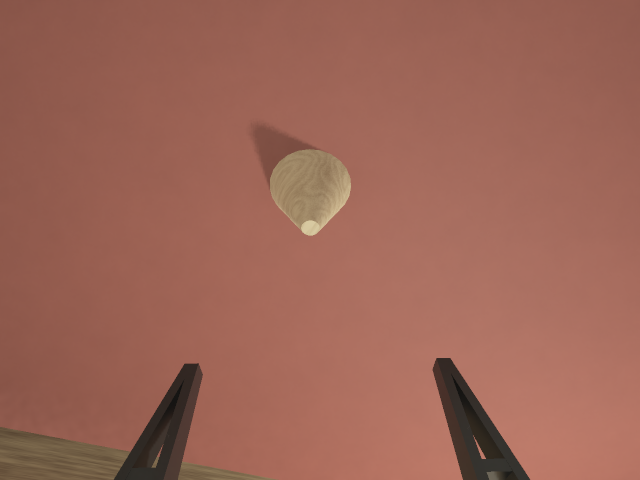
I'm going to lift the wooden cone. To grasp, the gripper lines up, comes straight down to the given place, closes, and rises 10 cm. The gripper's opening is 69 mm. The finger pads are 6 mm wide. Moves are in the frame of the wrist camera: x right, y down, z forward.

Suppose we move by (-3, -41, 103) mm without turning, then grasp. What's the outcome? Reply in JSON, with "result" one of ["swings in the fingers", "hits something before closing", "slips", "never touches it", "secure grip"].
{"result": "never touches it"}

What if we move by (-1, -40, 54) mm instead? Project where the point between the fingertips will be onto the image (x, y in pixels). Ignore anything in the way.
(317, 234)

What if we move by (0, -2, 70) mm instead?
(318, 311)

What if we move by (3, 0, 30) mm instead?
(327, 338)

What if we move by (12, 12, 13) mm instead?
(353, 389)
